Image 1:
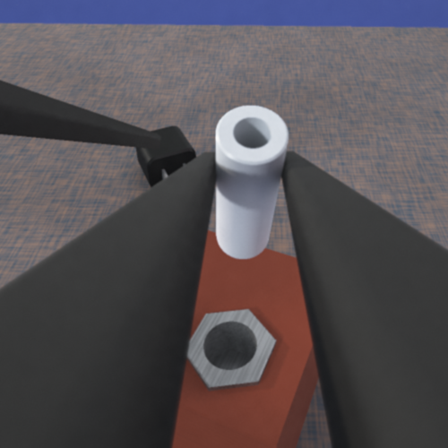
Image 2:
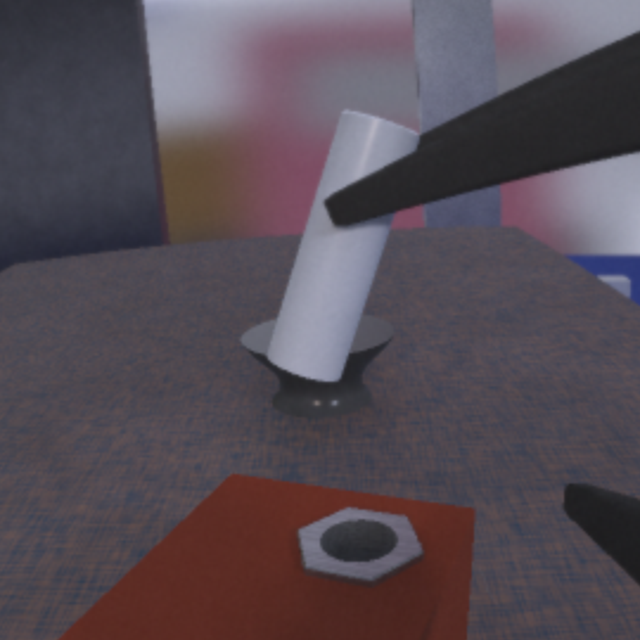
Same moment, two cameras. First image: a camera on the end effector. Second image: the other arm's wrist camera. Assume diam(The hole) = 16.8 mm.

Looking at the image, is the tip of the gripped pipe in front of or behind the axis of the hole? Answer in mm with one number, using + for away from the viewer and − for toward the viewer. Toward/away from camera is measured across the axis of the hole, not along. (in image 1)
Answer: 9

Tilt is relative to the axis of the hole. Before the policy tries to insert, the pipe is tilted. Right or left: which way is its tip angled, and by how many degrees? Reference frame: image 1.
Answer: Left, 2 degrees

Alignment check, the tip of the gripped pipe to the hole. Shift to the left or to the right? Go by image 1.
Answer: Left

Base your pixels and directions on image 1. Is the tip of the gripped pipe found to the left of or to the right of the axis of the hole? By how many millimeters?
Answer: Right, 5 mm

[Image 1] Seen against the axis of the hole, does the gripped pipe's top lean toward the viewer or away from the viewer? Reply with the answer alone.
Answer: Toward

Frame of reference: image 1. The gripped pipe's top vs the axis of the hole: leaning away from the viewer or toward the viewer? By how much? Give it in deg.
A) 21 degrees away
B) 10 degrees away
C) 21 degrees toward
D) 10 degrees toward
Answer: C
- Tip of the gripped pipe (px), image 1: (242,233)
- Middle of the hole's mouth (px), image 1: (230,344)
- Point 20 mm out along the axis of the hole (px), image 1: (228,302)
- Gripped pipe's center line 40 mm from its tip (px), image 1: (250,157)
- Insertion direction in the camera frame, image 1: [0.00, 0.85, 0.53]
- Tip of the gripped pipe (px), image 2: (303,365)
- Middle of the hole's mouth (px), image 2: (358,540)
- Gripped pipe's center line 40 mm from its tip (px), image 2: (366,170)
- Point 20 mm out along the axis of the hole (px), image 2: (355,456)
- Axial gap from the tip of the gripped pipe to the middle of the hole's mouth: 38 mm
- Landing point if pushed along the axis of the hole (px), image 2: (316,531)
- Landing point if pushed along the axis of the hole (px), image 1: (244,319)
